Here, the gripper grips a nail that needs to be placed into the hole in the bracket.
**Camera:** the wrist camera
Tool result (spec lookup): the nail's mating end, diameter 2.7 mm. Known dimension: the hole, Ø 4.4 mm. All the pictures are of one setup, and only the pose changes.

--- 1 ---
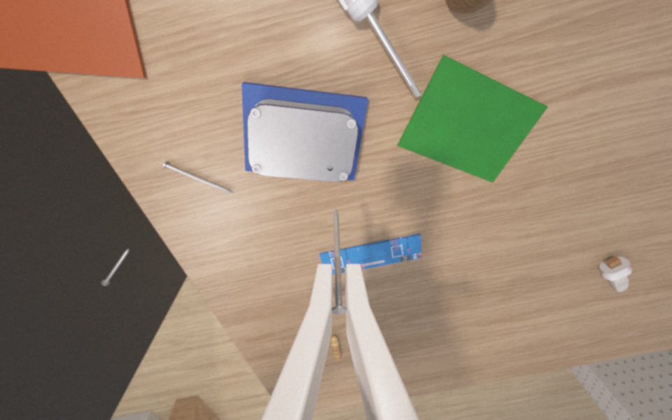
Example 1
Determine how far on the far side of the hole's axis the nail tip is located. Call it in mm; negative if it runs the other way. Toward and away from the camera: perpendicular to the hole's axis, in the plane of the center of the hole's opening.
-3
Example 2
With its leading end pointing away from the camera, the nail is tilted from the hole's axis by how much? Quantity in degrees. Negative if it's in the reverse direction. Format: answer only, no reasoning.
-17
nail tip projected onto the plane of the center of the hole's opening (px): [330, 163]

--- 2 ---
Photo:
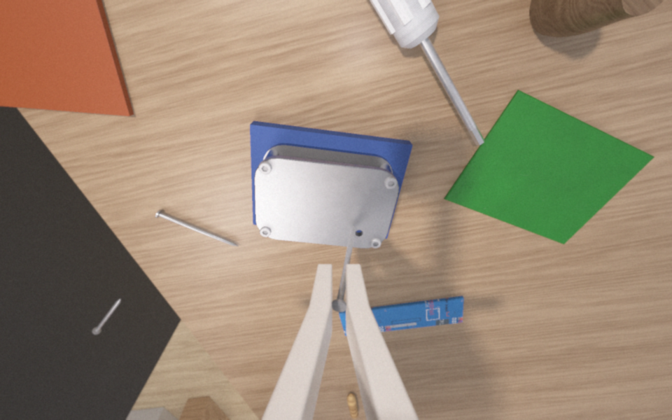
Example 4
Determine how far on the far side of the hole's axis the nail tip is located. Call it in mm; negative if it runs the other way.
-5
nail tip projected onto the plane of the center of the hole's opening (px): [353, 226]

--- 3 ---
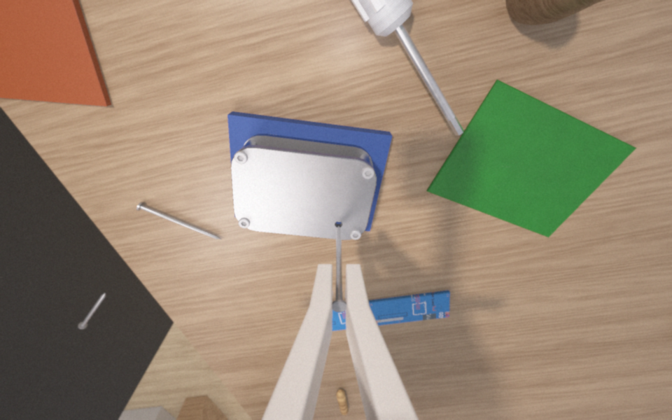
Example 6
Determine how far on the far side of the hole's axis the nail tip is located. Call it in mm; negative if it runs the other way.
0
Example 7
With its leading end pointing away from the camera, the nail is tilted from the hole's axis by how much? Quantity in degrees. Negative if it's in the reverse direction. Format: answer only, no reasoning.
0
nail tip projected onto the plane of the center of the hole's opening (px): [338, 224]

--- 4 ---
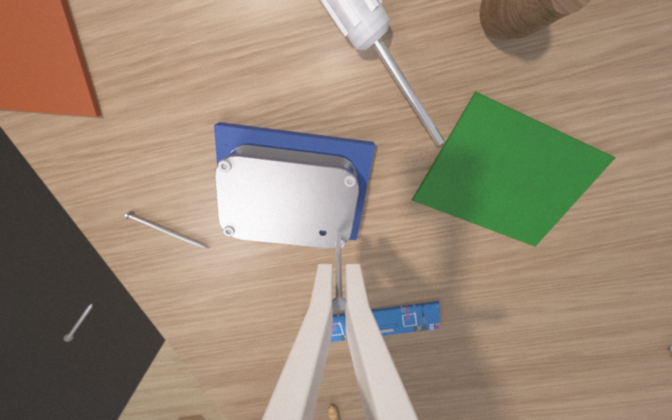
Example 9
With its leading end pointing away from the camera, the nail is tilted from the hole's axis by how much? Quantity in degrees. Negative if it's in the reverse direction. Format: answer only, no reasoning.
3
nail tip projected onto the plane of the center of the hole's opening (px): [338, 232]

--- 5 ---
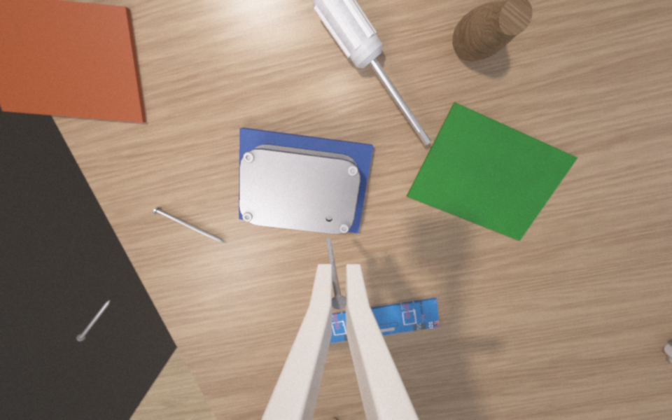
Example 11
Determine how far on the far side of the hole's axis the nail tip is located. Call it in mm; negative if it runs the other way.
1
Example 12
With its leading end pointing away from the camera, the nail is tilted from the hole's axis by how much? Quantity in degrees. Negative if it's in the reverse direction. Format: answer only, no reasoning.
-1
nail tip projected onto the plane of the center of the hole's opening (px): [329, 220]

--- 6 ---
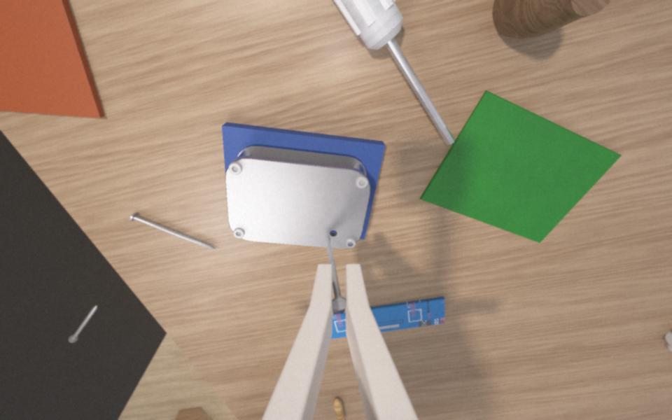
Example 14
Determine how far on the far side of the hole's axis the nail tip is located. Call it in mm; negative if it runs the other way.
0
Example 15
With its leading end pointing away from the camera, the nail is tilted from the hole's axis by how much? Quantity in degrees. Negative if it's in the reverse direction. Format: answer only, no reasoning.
5
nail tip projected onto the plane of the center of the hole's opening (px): [326, 233]
